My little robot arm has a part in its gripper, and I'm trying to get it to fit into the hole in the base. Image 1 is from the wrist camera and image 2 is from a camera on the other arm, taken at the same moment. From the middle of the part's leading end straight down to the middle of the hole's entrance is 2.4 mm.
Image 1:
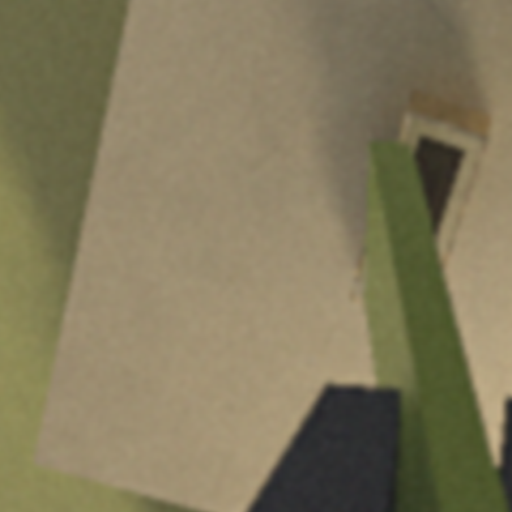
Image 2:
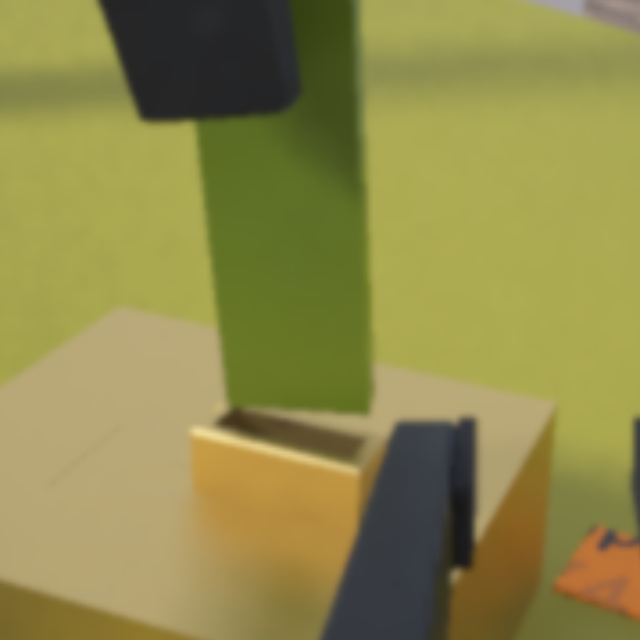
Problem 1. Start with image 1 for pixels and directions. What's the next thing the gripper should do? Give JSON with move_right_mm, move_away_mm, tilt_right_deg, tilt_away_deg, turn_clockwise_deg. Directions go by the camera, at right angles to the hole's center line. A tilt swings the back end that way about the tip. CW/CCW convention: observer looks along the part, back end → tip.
{"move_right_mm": 3.2, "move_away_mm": 0.3, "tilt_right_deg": -9, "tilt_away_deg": -1, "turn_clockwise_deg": 14}
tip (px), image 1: (385,222)
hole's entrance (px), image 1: (417,222)
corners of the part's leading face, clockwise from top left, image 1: (369,140), (409,141), (401,298), (363,298)
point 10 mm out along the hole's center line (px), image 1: (411,258)
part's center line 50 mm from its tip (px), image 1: (437,486)
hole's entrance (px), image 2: (290,431)
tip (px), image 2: (301,401)
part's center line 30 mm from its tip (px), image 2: (285,183)
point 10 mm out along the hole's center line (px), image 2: (290,357)
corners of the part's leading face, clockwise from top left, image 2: (235,386), (375,396), (369,417), (227,407)
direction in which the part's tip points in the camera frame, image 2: [-0.02, 0.86, 0.50]
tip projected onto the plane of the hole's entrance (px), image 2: (301,418)
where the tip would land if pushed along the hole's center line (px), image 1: (387,214)
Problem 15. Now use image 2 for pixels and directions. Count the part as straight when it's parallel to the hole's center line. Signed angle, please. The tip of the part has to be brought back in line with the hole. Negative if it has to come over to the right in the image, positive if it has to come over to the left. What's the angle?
4°
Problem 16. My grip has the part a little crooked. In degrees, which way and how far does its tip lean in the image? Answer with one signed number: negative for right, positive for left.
-4°
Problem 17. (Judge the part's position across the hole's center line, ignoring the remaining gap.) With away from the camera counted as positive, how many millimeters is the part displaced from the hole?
3 mm
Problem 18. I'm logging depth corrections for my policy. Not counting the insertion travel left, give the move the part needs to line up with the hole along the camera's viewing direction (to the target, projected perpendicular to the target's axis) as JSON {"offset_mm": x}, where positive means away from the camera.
{"offset_mm": -3}
